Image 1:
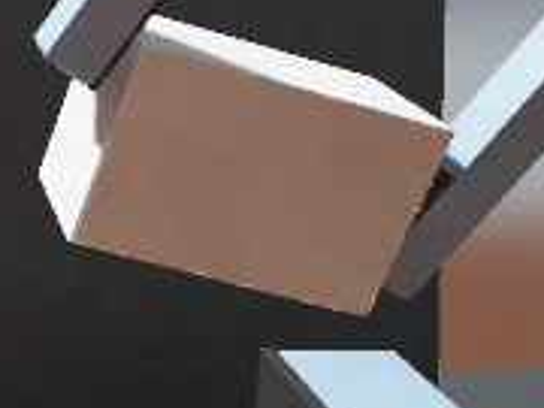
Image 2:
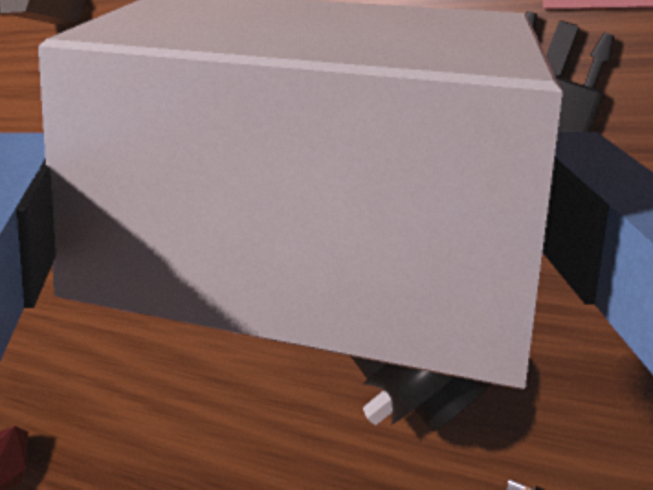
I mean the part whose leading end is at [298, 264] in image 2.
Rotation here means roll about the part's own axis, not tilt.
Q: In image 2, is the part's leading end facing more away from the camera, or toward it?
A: Away
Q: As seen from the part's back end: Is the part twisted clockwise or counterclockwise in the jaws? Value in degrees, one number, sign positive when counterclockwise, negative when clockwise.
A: -18
